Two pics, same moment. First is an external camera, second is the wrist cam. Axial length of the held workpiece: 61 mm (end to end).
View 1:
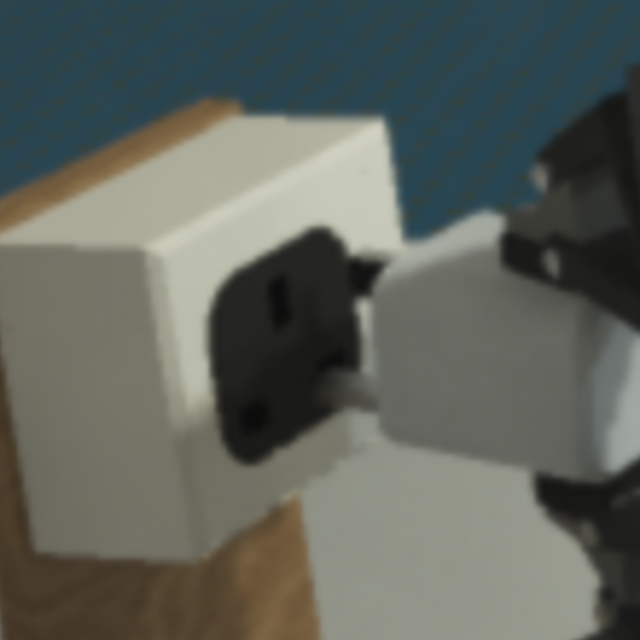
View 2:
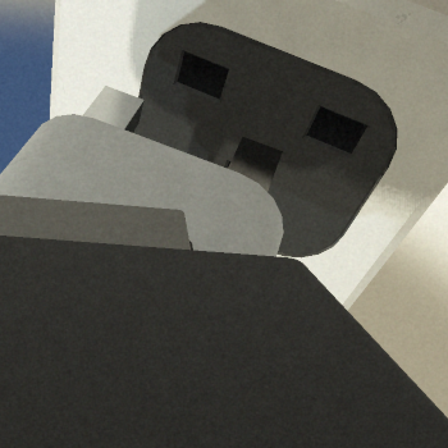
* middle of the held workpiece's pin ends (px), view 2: x=174, y=179
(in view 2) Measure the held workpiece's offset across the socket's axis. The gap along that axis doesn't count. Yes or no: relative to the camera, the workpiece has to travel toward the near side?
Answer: Yes
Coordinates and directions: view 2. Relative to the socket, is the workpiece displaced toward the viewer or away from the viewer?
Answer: Away from the viewer
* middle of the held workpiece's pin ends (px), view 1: x=357, y=311
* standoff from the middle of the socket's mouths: 9 mm
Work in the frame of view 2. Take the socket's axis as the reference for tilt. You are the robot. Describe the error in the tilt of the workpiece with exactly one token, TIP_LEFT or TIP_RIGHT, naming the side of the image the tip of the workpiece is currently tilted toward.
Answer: TIP_LEFT
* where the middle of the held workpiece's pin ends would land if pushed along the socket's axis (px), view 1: x=315, y=309
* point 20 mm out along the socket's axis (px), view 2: x=204, y=232
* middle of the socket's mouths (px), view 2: x=247, y=154
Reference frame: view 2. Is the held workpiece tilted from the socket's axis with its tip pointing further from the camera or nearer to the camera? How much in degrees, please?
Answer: further, 6.4°
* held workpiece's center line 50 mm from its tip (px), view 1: x=593, y=355
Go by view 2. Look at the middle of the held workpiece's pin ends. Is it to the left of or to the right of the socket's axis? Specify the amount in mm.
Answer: left, 8 mm
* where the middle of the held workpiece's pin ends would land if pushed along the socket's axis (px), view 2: x=194, y=148
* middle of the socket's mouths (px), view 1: x=287, y=343
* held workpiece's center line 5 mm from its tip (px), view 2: x=165, y=196
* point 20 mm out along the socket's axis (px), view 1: x=383, y=347
